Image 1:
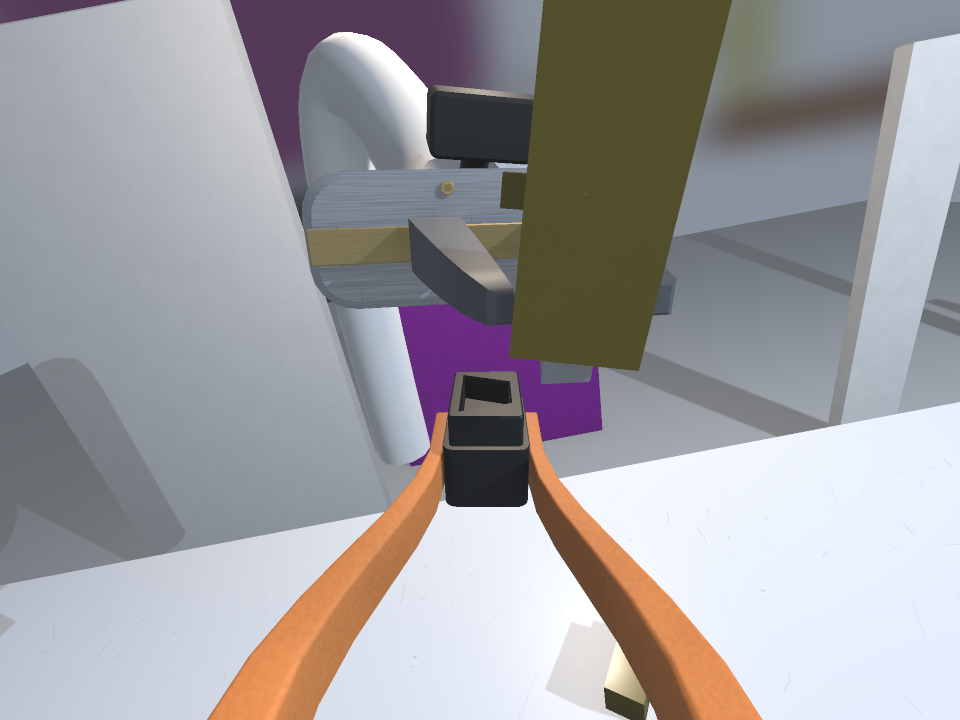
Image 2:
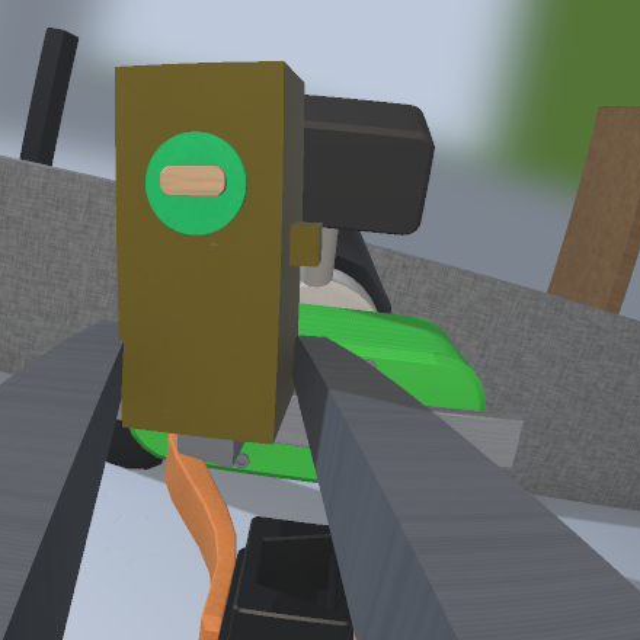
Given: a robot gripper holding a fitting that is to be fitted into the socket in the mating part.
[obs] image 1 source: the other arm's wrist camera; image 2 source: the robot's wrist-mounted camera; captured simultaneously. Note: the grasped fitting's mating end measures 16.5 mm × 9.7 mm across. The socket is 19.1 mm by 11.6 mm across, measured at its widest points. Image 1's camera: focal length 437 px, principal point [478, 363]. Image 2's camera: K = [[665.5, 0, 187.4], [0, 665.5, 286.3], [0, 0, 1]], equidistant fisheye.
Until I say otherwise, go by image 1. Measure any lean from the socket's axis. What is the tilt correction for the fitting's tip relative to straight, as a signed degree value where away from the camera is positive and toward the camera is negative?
-2°

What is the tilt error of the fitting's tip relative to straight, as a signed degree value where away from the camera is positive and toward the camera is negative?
+2°

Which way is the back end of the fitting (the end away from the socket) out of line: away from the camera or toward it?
Toward it

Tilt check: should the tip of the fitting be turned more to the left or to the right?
right

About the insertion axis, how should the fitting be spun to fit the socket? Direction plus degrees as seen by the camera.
CCW 5°

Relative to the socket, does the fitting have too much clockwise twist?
Yes.

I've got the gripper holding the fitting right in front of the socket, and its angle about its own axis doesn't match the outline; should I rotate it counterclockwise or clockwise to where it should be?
Rotate it 5° counterclockwise.

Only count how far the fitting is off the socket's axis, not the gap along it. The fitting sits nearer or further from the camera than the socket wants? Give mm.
Nearer, 12.1 mm.

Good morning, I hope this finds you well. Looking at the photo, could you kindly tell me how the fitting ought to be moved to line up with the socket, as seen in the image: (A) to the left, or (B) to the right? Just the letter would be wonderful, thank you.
A
